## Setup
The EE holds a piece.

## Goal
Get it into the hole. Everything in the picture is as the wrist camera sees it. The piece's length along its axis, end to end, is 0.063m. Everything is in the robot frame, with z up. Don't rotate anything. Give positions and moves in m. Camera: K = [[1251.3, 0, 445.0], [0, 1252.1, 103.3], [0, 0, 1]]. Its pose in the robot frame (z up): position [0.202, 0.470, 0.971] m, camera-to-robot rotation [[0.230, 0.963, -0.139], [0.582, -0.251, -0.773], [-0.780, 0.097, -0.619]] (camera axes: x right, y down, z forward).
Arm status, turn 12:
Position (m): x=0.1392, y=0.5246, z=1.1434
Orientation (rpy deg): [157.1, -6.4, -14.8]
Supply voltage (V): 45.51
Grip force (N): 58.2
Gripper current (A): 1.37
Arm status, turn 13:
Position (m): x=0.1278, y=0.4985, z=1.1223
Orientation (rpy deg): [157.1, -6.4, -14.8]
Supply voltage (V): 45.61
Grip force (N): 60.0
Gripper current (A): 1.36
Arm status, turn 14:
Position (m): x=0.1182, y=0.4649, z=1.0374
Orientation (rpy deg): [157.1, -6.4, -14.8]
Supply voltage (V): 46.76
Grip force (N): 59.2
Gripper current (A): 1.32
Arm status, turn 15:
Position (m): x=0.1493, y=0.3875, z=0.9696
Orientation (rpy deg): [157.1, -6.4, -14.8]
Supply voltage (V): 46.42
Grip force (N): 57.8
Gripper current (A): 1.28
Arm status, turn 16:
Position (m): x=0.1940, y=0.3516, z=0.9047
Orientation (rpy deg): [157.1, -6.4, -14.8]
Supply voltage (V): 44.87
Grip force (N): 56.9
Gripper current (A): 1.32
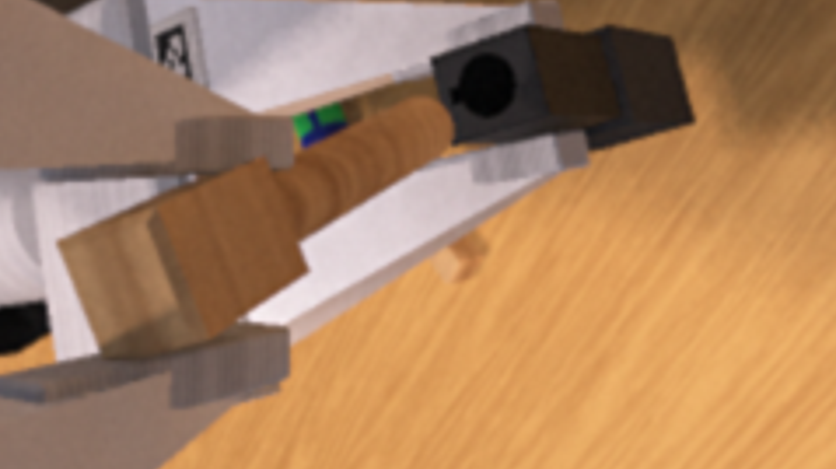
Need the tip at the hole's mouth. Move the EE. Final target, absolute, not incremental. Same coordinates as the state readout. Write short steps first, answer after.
Now at x=0.1940, y=0.3516, z=0.9047
Move by x=-0.0048, y=-0.0001, z=-0.0128
x: 0.1940 - 0.0048 = 0.1892
y: 0.3516 - 0.0001 = 0.3515
z: 0.9047 - 0.0128 = 0.8919
So: x=0.1892, y=0.3515, z=0.8919
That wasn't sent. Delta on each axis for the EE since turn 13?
x=0.0662, y=-0.1469, z=-0.2176
